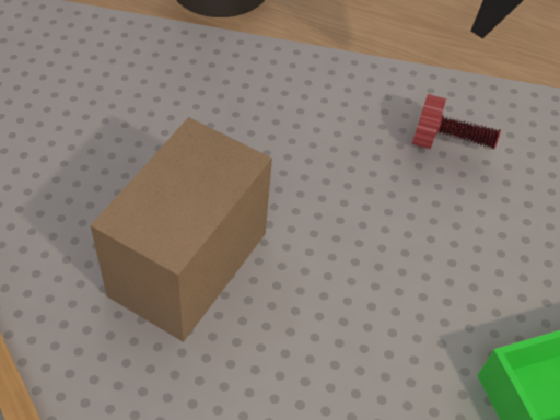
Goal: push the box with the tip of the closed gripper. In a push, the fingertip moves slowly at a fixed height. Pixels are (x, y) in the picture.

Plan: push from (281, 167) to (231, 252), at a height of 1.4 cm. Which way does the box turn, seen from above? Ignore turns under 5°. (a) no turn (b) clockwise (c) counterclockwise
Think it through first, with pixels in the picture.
In the picture, it goes mostly down.
The center of mass is at (186, 230). Projected to the push's height, it's at (187, 253).
The push's line passes right of the center of mass.
Pushing down, right of the center of mass, turns it clockwise.
Answer: b
